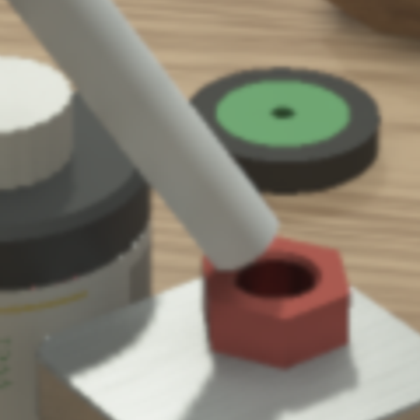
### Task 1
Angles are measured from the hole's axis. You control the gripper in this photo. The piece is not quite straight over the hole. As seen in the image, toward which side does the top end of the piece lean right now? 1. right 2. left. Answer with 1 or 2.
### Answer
2
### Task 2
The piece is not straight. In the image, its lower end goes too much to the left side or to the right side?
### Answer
right
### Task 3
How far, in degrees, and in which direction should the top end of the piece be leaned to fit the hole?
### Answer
31.9° to the right
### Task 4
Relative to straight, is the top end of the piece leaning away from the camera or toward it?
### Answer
It leans 6.7 degrees toward the camera.
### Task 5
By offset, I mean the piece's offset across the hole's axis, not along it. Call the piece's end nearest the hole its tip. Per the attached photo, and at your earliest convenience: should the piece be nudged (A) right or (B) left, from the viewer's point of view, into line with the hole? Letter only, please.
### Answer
A
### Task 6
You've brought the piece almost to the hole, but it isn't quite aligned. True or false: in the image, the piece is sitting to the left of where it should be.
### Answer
True
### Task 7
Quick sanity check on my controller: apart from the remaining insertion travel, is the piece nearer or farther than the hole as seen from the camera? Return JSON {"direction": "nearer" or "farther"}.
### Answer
{"direction": "farther"}
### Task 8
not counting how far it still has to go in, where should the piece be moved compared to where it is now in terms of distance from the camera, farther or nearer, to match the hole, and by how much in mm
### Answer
nearer, 2.4 mm
